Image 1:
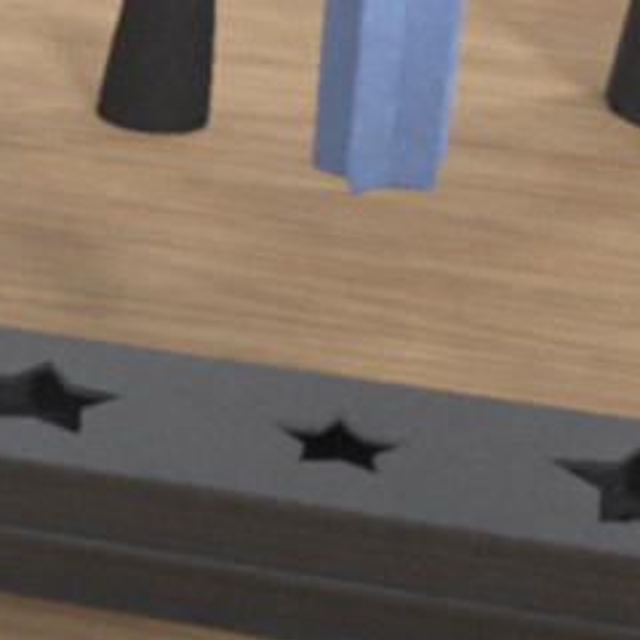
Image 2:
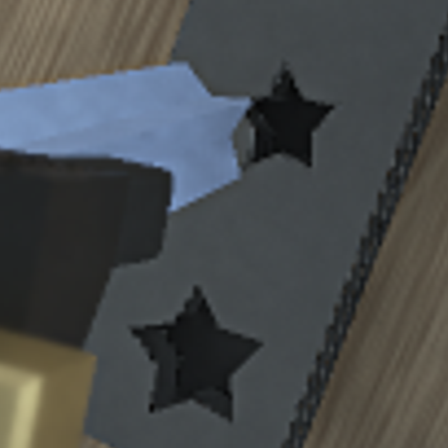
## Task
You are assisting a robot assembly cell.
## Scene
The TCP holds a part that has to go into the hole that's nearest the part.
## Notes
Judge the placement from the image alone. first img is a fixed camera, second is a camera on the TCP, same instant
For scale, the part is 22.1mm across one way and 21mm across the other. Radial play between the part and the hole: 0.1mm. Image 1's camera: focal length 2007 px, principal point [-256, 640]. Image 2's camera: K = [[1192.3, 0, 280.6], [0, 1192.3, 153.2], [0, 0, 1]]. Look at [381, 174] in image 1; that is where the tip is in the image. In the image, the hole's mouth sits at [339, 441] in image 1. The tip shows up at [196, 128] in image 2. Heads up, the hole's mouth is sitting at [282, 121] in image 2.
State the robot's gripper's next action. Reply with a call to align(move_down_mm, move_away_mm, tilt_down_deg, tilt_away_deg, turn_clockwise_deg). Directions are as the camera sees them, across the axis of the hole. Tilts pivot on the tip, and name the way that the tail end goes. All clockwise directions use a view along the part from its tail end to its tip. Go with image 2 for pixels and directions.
align(-2.6, -1.9, -7, 0, 10)
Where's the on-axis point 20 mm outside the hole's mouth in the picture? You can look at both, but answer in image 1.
[362, 341]
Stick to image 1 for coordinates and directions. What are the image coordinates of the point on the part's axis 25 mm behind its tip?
[395, 26]
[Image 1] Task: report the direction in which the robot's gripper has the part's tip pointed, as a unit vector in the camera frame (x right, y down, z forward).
[0.09, 0.83, 0.56]
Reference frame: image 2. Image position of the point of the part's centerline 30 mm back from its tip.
[130, 149]
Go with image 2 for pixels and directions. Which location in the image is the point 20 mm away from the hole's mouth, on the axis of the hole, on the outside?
[256, 119]
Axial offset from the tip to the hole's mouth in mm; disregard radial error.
49.8 mm
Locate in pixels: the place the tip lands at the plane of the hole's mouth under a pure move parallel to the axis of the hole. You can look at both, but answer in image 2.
[273, 133]
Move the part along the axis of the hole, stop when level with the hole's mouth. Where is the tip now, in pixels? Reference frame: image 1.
[322, 436]
